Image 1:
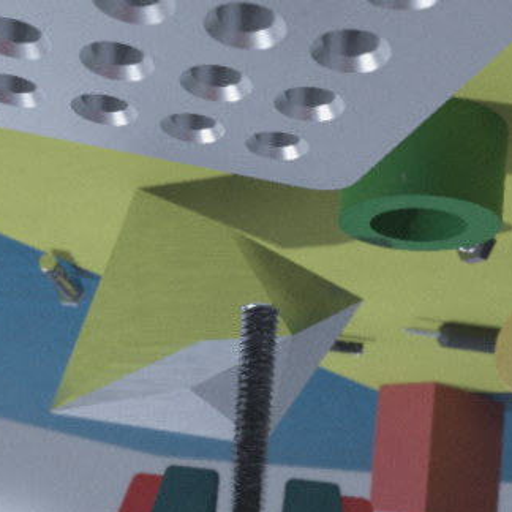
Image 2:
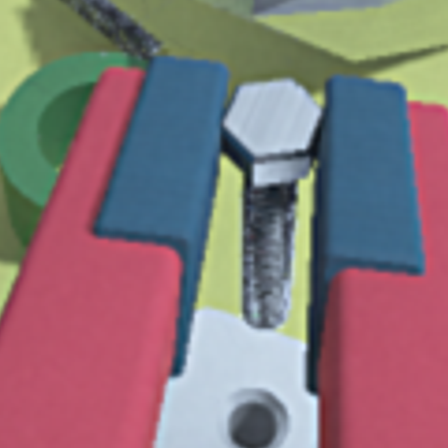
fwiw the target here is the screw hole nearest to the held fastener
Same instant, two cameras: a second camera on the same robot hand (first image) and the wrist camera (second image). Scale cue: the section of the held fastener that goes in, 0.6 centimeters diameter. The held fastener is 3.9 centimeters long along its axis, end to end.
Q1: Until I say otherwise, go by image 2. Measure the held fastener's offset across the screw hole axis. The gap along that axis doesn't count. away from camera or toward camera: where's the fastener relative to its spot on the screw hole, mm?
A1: away from camera, 4 mm

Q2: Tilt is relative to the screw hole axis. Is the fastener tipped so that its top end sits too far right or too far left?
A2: left

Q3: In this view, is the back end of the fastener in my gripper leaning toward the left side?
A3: Yes
